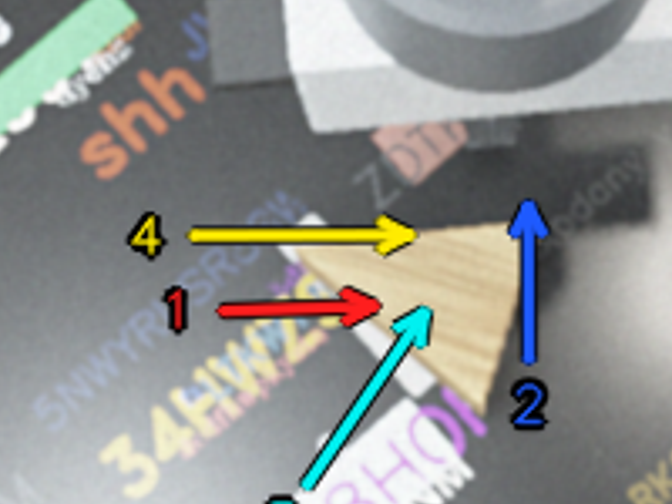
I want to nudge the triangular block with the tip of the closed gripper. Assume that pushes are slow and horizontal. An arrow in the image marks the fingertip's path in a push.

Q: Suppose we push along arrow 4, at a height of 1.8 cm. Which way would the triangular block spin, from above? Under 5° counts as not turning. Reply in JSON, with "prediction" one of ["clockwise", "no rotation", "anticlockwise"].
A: {"prediction": "no rotation"}
